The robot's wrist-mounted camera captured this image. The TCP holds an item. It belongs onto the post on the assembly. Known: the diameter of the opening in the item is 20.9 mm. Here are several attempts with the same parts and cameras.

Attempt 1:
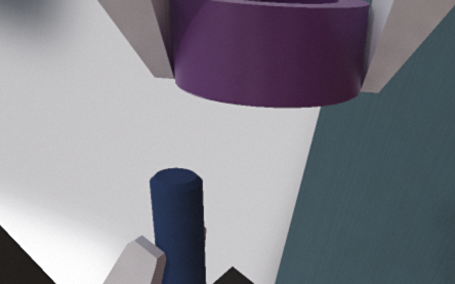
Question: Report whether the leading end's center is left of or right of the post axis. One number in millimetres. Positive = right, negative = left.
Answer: +16.0

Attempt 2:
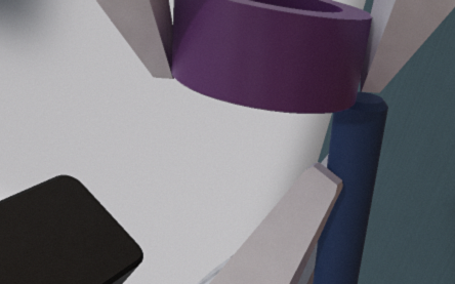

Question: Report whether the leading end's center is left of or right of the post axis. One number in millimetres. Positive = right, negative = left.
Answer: -16.5
